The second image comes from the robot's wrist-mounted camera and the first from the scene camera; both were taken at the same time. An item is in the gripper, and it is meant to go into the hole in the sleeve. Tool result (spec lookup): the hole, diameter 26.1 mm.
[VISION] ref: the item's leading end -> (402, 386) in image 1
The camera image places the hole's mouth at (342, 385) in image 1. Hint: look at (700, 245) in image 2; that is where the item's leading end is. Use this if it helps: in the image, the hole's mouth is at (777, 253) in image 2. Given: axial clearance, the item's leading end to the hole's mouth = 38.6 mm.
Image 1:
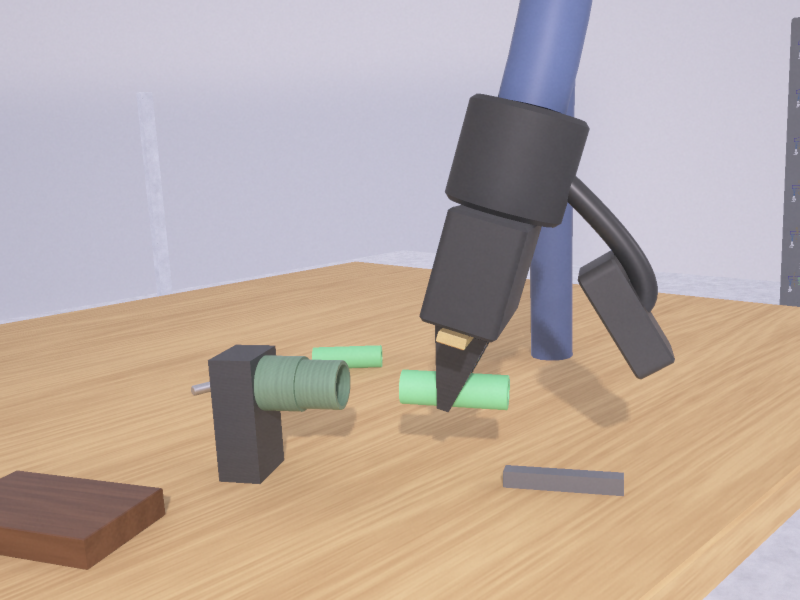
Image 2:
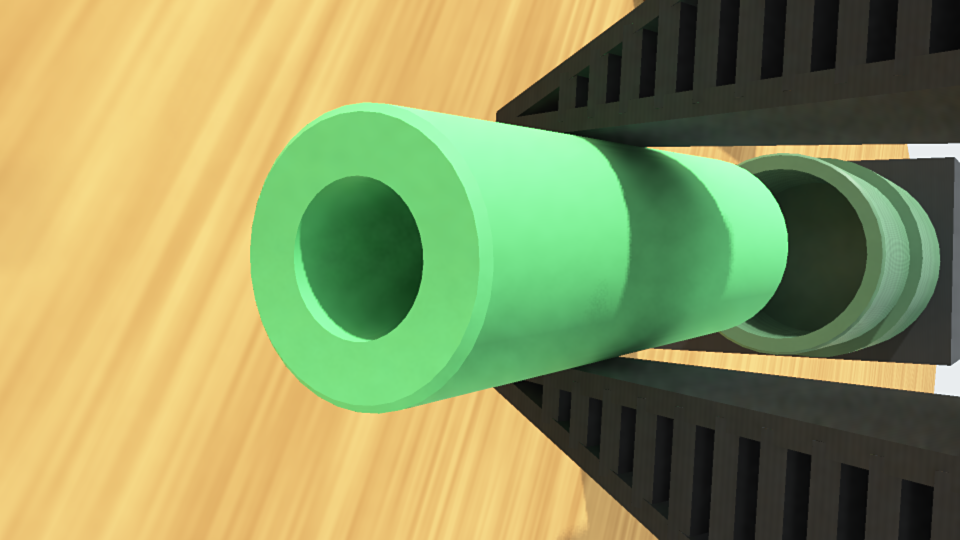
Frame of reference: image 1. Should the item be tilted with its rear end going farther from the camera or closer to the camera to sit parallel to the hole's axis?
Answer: Closer
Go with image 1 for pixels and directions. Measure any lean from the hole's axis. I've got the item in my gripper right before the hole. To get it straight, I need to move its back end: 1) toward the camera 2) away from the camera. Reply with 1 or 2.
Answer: 1
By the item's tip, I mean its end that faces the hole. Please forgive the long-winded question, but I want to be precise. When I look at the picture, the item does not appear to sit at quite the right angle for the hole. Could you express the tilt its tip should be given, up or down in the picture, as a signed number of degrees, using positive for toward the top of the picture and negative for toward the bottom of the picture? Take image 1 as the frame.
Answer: -1.6°
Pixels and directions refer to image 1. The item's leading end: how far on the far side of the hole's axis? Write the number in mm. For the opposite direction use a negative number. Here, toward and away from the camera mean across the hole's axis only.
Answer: -0.1
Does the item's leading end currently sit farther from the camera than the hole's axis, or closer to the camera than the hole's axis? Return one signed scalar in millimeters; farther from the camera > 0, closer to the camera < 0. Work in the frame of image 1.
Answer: -0.1
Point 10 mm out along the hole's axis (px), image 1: (358, 385)
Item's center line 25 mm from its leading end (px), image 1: (442, 388)
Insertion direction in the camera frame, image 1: [-0.97, 0.00, 0.24]
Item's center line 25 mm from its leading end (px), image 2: (612, 249)
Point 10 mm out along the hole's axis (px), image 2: (760, 252)
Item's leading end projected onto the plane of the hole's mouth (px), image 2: (779, 253)
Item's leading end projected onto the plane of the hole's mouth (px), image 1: (342, 384)
